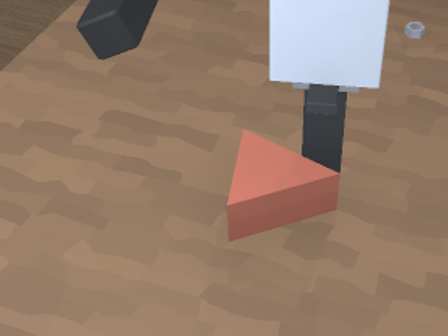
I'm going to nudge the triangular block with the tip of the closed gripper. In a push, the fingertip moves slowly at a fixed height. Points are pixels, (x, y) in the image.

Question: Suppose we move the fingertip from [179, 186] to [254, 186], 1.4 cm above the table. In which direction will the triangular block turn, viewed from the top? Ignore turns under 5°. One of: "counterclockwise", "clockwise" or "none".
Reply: none
